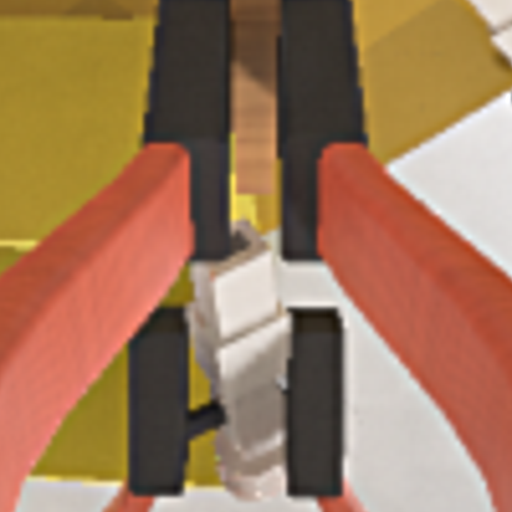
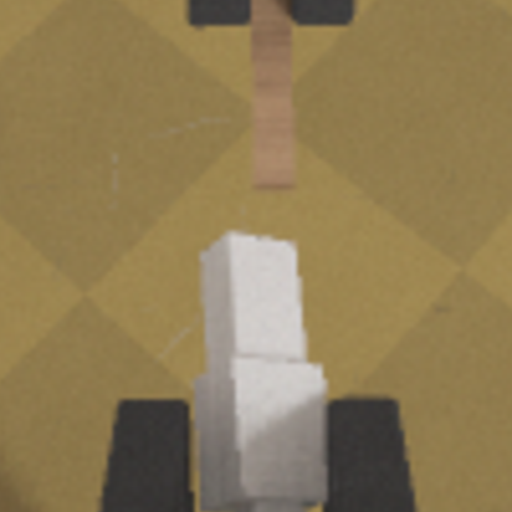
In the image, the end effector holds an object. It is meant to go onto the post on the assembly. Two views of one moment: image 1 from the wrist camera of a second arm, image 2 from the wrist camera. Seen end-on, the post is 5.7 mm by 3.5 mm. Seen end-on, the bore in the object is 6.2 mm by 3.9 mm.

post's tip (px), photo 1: [255, 185]
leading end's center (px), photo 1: [229, 246]
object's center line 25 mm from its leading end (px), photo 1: [240, 333]
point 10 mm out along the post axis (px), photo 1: [255, 217]
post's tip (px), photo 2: [274, 188]
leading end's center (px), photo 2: [247, 247]
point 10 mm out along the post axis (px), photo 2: [276, 257]
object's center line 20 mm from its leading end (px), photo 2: [258, 389]
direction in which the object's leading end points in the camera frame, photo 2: [-0.07, -0.85, 0.52]
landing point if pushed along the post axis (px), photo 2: [246, 177]
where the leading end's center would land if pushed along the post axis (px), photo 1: [228, 214]
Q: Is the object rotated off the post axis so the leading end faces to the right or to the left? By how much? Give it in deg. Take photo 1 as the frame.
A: 3° left
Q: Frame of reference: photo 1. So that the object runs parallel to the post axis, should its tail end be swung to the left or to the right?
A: left
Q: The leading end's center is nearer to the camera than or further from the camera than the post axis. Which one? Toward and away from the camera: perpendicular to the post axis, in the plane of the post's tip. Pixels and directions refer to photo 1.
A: nearer
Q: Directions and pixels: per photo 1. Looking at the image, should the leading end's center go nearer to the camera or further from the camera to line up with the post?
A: further
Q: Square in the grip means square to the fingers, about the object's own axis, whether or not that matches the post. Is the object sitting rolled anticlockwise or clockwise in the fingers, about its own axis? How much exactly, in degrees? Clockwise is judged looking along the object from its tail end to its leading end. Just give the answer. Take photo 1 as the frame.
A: 30° clockwise
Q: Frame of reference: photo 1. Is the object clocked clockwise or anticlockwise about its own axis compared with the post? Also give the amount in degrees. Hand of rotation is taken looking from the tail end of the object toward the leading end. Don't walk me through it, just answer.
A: 30° clockwise
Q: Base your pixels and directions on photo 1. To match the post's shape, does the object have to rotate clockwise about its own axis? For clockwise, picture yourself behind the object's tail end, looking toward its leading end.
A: no
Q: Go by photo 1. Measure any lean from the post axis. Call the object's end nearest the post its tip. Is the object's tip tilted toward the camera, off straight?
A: No.
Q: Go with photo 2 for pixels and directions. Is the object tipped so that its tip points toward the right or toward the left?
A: Its tip points toward the left.
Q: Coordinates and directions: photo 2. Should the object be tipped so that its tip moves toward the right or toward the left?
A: Its tip should move toward the right.
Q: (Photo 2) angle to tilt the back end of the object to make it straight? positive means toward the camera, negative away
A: -8°
